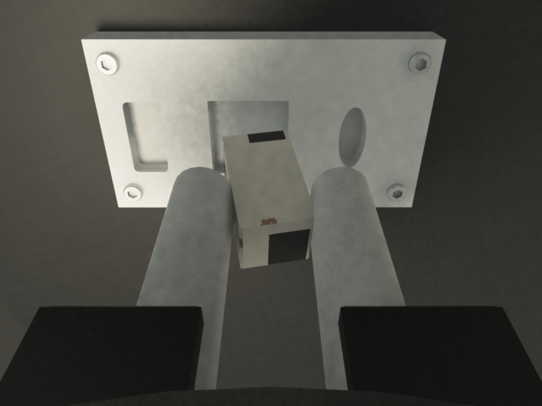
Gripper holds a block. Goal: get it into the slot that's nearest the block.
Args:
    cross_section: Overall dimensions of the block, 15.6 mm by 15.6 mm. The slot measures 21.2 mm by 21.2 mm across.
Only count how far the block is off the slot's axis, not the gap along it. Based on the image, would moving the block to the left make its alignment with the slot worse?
No
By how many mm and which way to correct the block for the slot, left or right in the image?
1.7 mm left
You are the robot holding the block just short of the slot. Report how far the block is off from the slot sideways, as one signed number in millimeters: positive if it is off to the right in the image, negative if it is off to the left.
+1.7 mm
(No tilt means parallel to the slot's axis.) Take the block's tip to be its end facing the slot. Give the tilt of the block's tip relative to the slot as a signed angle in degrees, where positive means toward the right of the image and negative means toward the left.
-13.0°
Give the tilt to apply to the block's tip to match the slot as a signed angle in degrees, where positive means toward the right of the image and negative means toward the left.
+13.0°
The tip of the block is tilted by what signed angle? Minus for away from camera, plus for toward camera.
+15.7°
